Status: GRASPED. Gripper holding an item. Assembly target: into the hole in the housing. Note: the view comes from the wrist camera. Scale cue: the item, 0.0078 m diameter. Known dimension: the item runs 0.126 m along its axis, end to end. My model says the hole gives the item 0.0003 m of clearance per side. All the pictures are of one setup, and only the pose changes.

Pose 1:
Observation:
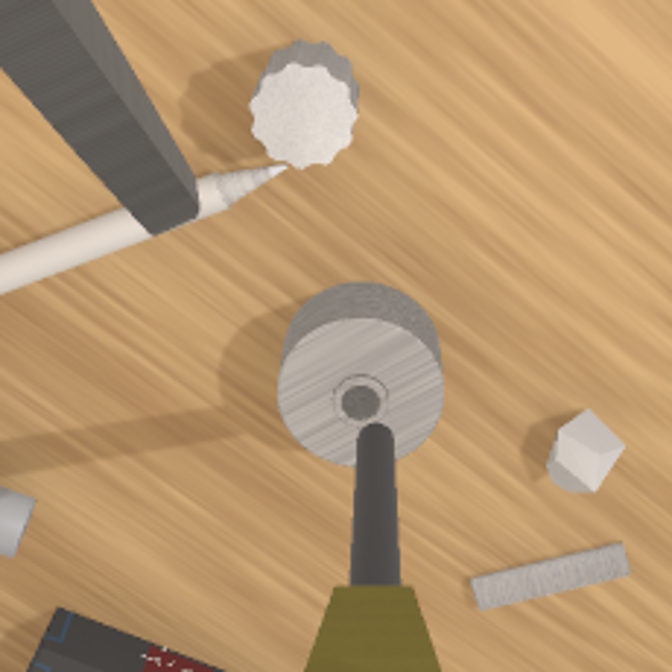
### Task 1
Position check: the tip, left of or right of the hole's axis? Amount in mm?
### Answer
right, 3.3 mm

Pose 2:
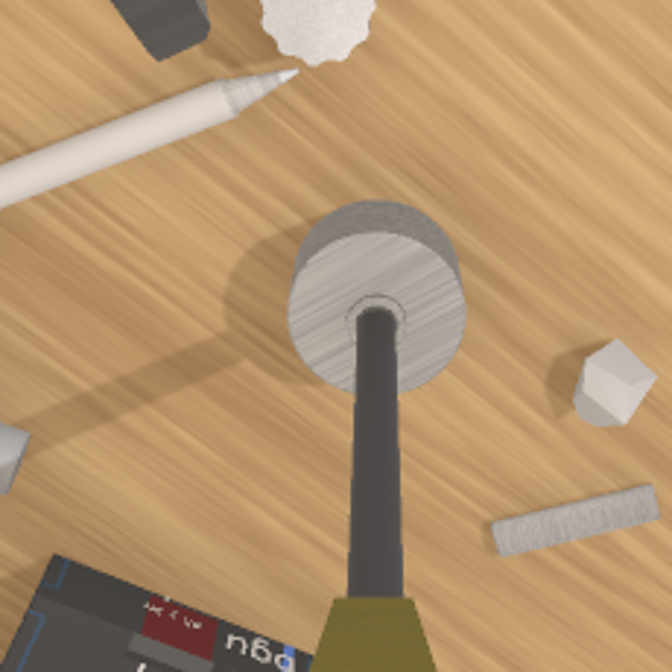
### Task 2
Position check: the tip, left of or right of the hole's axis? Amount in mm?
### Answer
0.0 mm

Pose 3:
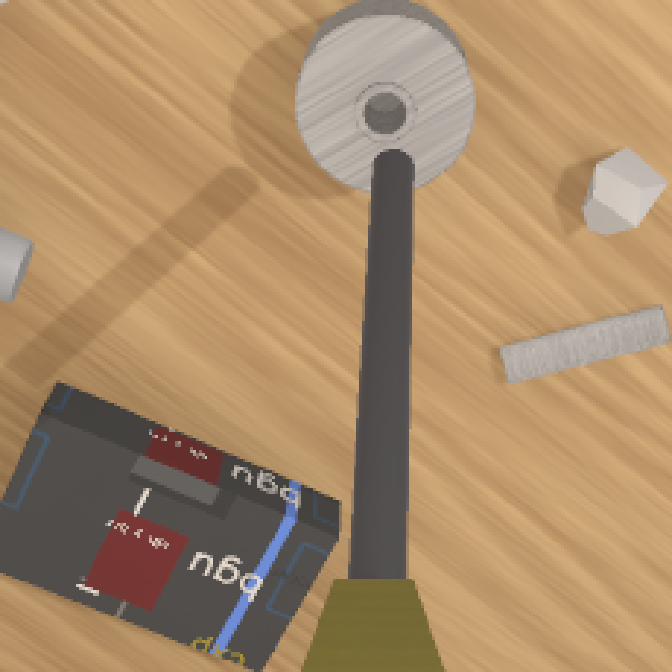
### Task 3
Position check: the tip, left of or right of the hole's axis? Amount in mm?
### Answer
right, 1.4 mm
